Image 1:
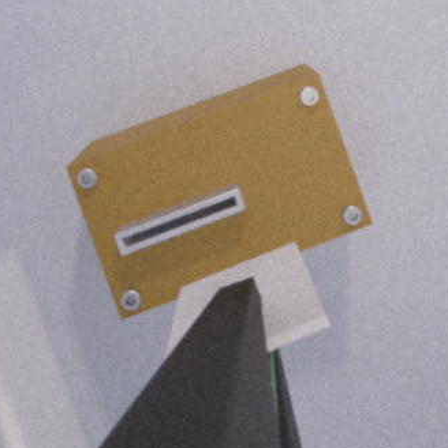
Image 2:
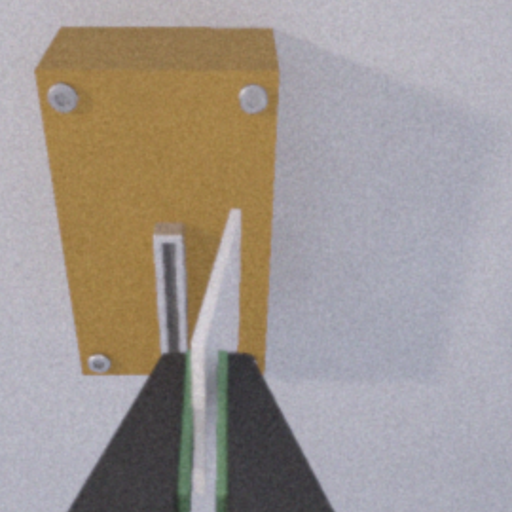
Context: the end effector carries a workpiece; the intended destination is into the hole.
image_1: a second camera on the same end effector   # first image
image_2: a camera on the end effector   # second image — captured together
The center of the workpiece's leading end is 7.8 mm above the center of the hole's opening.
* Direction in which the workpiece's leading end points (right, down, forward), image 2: [0.13, -0.58, 0.80]
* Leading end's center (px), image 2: (235, 279)
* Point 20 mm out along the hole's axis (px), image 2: (166, 358)

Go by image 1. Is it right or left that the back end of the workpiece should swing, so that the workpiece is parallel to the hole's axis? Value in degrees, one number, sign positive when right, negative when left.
1
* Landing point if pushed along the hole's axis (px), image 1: (239, 255)
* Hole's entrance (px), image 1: (179, 222)
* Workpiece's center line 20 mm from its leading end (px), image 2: (222, 328)
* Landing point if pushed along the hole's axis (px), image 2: (234, 260)

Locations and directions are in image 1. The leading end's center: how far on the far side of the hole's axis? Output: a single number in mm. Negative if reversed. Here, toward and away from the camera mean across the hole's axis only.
9

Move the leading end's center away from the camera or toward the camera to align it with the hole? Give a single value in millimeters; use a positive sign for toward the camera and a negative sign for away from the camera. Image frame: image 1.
9
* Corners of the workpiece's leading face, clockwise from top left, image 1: (181, 287), (295, 241), (297, 248), (183, 294)
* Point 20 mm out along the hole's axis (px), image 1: (172, 253)
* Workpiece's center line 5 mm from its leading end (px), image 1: (240, 273)
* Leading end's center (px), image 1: (239, 267)
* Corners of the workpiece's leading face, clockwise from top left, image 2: (231, 208), (241, 209), (238, 341), (229, 340)

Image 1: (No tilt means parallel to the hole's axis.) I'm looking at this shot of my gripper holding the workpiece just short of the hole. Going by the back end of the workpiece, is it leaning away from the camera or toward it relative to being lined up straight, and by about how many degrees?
Toward the camera, 8°

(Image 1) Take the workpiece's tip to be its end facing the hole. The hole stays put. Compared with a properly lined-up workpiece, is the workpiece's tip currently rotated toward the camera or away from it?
The tip is rotated 8° away from the camera.
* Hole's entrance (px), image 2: (171, 306)
